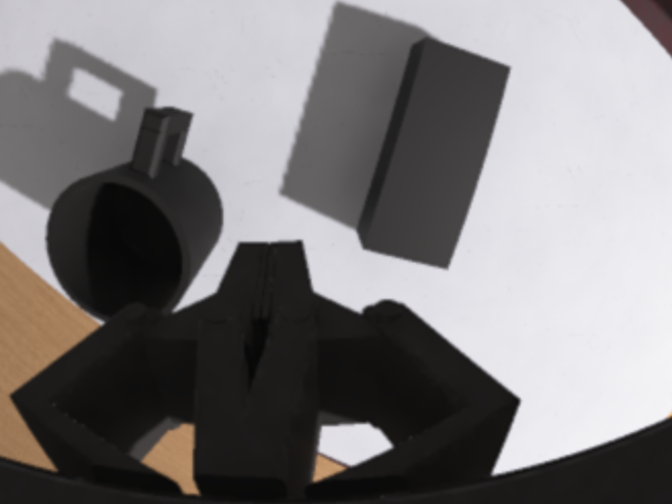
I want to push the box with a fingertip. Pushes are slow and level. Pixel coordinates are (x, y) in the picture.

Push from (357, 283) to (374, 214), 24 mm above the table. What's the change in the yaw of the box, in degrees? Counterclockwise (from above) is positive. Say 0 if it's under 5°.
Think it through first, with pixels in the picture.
In the picture, it goes mostly up.
The center of mass is at (431, 153). Projected to the push's height, it's at (435, 155).
The push's line passes left of the center of mass.
Pushing up, left of the center of mass, turns it clockwise.
Answer: -8
